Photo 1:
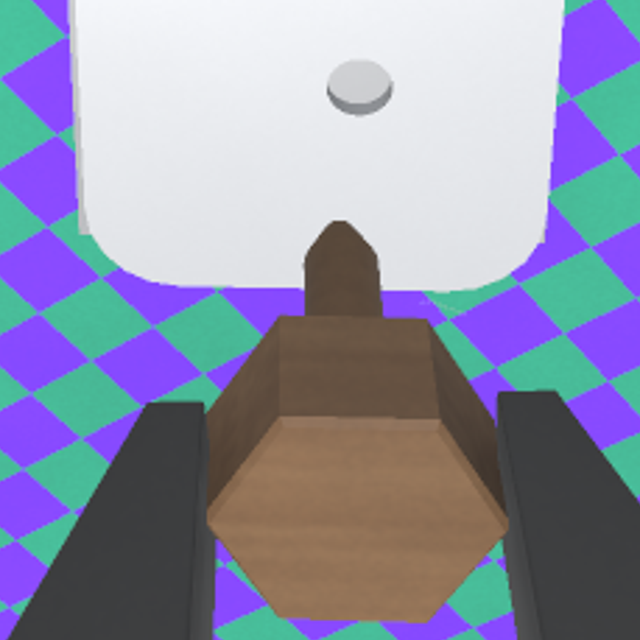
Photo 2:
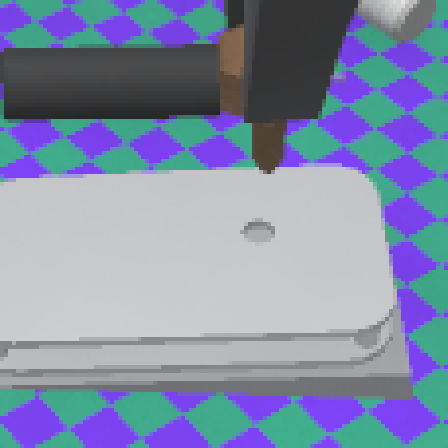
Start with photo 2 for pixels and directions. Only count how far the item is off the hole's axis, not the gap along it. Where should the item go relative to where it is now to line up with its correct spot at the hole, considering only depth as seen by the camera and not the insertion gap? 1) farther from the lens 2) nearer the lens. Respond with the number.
1
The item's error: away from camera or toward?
Toward the camera.
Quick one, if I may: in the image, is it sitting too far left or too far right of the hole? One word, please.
right
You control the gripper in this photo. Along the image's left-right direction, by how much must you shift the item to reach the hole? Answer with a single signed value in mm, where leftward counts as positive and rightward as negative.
+1.6 mm
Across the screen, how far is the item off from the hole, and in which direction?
1.6 mm to the right
